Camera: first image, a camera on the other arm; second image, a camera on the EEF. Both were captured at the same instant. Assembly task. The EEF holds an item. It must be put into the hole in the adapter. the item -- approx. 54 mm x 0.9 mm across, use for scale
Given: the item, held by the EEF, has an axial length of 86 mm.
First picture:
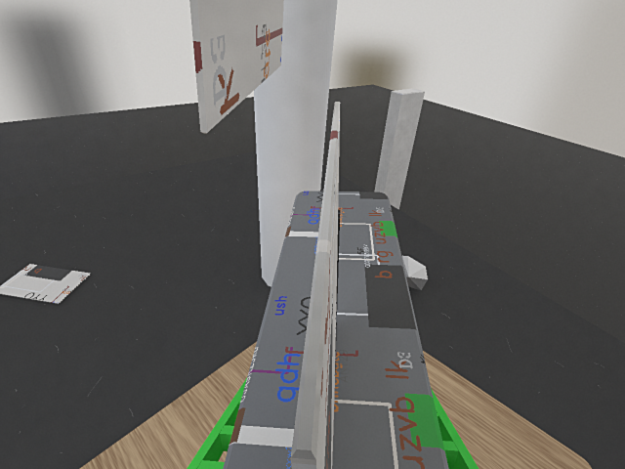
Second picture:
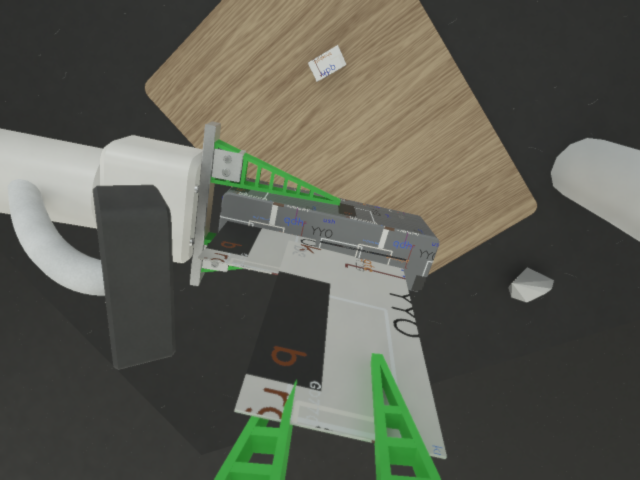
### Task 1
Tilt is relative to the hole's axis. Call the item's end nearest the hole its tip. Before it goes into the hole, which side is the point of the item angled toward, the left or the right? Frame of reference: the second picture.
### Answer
It's angled toward the right.

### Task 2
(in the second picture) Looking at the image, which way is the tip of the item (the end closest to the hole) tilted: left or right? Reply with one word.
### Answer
right

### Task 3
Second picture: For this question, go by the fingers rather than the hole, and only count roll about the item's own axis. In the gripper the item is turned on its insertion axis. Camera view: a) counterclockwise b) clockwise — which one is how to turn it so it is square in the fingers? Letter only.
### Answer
a

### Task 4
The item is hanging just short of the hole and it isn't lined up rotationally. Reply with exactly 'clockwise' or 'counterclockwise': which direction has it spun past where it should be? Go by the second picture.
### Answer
clockwise

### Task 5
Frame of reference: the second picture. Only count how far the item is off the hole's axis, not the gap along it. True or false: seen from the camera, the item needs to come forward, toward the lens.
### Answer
False

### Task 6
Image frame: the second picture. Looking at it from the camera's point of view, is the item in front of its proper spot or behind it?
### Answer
front

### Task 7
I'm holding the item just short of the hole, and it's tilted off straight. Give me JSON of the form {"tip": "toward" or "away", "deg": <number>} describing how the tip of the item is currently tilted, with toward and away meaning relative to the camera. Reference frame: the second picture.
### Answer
{"tip": "toward", "deg": 6}

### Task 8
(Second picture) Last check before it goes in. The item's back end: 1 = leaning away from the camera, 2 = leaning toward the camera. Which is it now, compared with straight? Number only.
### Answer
1

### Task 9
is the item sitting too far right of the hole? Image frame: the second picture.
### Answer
no
